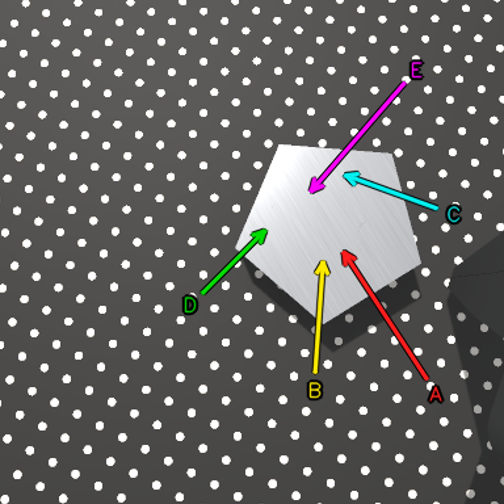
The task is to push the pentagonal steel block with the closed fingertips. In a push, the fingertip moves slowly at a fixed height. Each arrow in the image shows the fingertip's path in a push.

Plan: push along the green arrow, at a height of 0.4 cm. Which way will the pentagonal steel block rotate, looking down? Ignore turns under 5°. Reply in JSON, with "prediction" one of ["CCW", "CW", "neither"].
{"prediction": "CW"}
